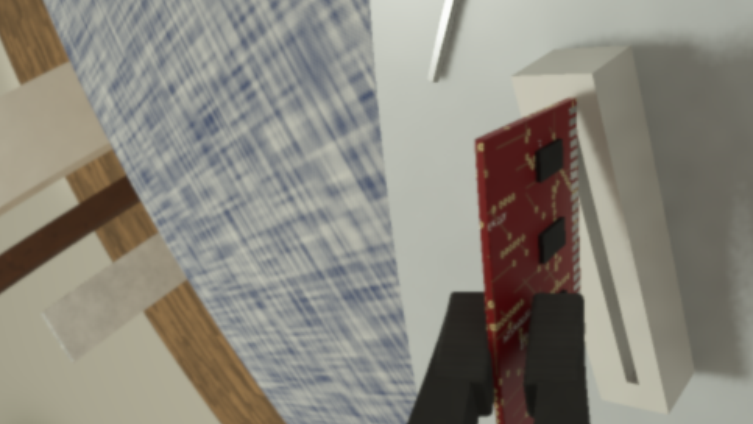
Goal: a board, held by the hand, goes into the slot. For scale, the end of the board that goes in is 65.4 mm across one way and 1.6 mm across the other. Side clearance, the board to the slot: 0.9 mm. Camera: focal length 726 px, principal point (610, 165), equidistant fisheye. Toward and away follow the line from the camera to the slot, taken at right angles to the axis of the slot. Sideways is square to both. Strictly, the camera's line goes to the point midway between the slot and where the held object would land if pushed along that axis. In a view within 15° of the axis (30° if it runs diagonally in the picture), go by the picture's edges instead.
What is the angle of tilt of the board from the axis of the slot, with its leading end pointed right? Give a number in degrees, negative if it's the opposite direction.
0
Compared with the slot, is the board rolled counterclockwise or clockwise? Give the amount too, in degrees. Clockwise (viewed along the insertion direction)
clockwise, 6 deg
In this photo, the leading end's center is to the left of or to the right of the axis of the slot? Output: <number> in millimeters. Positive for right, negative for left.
-3.8
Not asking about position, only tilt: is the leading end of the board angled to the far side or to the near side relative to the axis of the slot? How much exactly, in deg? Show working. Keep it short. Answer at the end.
If it were straight, the board would be seen about 49° from end-on
It's seen about 30° from end-on
Its tail end leans 49 - 30 = 19° to the near side, so its leading end points to the far side
So: far side, 19 deg
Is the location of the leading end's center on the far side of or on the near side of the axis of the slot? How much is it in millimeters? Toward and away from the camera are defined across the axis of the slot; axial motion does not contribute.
near side, 4.0 mm
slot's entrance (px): (602, 264)
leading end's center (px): (576, 264)
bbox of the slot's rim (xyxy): [557, 114, 639, 384]
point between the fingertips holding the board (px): (518, 311)
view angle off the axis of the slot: 47 deg
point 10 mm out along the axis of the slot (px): (578, 292)
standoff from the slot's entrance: 8.3 mm
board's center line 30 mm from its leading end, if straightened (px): (486, 362)
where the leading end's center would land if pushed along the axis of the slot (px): (597, 242)
